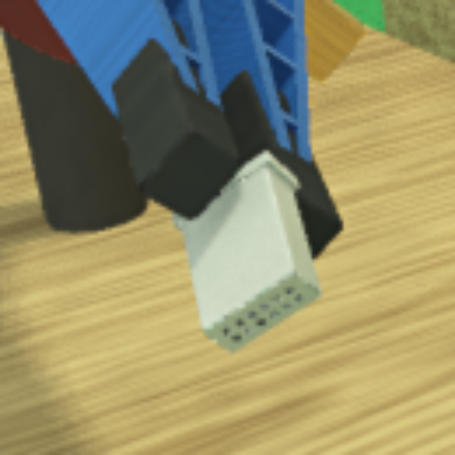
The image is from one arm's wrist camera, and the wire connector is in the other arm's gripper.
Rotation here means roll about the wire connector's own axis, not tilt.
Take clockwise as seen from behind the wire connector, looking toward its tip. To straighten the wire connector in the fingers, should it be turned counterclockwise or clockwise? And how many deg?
clockwise, 11°

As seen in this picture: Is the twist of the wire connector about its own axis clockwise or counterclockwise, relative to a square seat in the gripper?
clockwise
